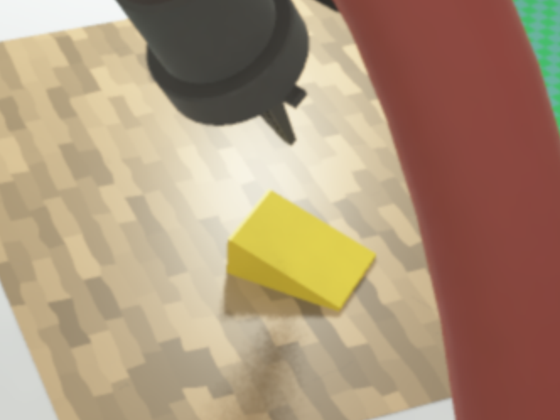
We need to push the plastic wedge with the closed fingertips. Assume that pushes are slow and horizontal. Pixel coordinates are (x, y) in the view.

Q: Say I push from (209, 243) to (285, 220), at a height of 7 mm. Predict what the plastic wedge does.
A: It slides, and turns clockwise by about 20° (seen from above).
